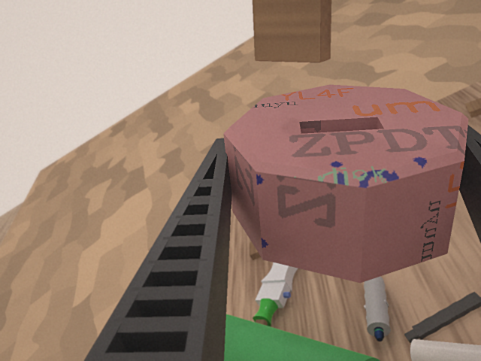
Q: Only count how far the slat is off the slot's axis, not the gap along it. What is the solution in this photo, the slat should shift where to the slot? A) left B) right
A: B
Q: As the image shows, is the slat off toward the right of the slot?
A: No
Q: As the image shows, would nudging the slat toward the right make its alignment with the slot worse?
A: No
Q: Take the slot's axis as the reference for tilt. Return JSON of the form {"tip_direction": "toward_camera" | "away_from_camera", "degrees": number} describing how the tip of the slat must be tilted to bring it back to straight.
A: {"tip_direction": "away_from_camera", "degrees": 7}
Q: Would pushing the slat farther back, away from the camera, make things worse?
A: Yes
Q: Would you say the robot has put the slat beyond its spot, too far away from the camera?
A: Yes
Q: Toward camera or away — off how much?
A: 11.4 mm away from the camera.
